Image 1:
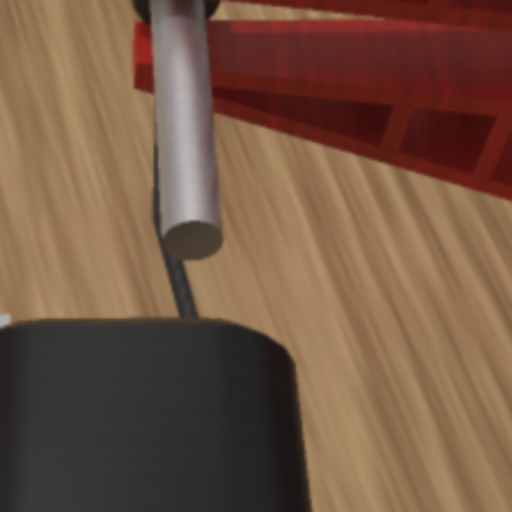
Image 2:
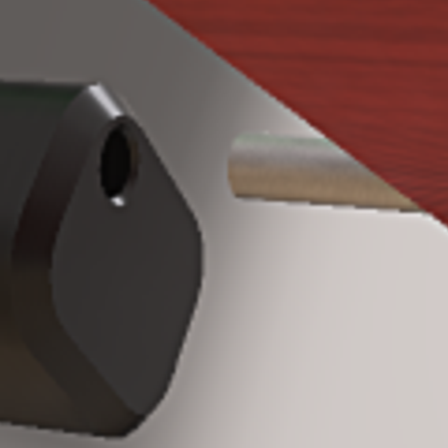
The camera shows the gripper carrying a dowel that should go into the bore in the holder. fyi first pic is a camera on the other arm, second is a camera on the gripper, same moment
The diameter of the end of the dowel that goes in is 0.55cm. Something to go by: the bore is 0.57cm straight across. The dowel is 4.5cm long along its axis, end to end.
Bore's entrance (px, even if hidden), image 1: (211, 349)
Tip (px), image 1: (192, 241)
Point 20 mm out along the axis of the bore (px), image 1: (199, 176)
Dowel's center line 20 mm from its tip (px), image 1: (182, 84)
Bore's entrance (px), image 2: (119, 164)
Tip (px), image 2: (242, 165)
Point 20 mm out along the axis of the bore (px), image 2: (335, 179)
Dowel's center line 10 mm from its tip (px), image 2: (352, 173)
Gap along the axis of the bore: 10.8 mm
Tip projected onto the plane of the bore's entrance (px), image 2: (130, 157)
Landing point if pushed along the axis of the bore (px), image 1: (199, 338)
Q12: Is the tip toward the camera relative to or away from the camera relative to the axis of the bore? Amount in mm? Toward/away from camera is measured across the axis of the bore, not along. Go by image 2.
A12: Away, 1.8 mm
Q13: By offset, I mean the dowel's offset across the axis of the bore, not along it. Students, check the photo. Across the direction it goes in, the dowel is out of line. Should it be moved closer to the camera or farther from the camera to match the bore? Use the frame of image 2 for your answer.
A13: Closer
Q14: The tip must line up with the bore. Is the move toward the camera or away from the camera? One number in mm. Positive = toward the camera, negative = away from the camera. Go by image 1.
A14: -1.6
